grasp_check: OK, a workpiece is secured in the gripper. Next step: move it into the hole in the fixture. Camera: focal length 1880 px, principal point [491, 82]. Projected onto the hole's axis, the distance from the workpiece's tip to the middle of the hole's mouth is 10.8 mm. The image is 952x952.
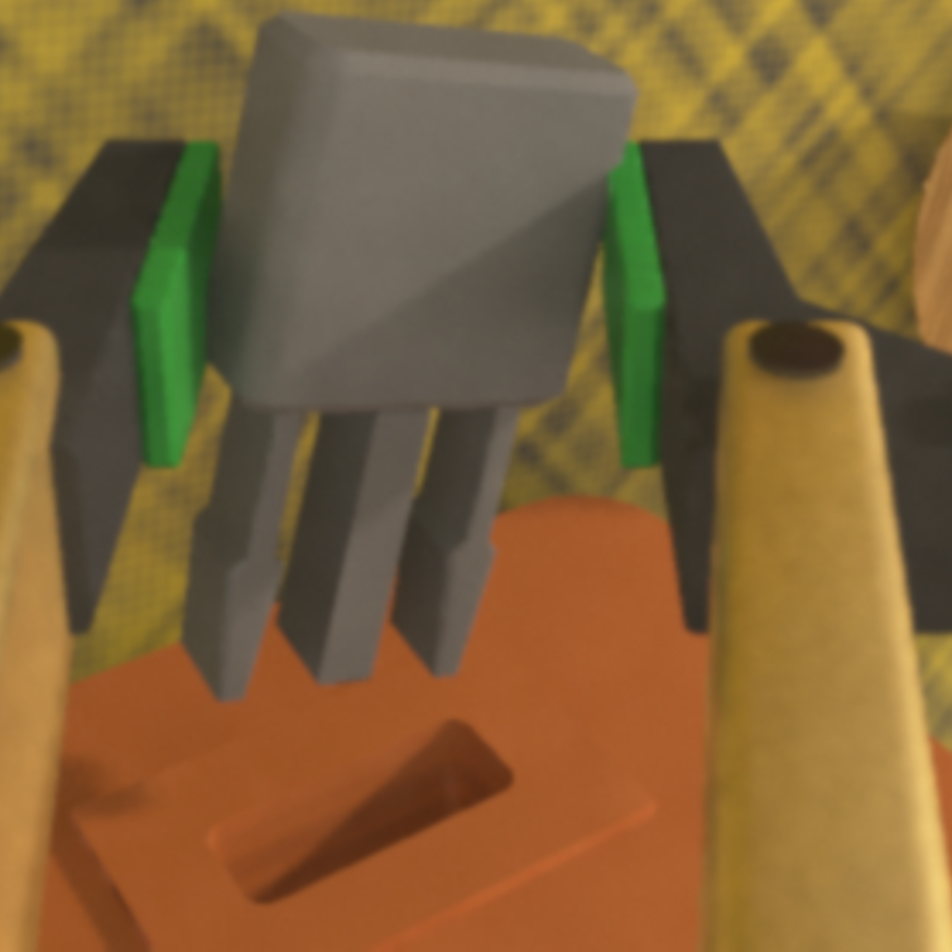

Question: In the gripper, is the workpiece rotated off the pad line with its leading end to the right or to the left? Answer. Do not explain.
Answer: left
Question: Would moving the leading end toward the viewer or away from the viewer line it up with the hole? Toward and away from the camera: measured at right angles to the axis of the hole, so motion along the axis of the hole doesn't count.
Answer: toward
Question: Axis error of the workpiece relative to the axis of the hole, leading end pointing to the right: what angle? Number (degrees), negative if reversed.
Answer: -13.3
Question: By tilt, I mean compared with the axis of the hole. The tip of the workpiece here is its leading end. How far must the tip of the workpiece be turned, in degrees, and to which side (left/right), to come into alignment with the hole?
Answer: 13.3 degrees, right
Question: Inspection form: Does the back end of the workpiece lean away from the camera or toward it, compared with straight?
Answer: The back end leans 7.7° away from the camera.
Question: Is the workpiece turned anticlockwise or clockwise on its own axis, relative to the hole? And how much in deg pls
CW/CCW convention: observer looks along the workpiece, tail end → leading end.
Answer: 5.0° clockwise
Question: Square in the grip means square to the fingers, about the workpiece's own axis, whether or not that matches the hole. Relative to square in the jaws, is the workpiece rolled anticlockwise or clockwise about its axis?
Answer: anticlockwise
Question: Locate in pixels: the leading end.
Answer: [320, 657]
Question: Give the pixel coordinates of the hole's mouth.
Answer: [364, 806]
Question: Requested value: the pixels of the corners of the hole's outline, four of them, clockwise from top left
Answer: [199, 831], [459, 713], [523, 782], [255, 912]
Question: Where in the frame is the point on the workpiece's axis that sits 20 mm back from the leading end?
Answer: [384, 369]
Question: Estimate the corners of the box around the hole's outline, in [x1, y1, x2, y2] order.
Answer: [199, 713, 523, 912]
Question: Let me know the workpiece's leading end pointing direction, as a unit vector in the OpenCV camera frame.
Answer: [-0.22, 0.95, 0.23]
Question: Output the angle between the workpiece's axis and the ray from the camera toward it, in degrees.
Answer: 59.1
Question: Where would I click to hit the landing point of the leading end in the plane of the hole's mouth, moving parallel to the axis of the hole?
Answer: [326, 790]
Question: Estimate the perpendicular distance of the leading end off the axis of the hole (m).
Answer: 0.0029
